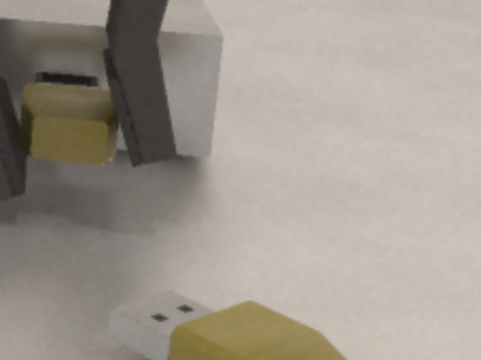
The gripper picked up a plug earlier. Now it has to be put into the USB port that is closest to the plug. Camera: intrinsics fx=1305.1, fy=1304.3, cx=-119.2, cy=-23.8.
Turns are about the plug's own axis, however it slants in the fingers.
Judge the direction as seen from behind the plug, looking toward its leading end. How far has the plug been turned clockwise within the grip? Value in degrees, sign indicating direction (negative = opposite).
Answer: 20.5
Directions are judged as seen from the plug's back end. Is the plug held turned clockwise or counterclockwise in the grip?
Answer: clockwise
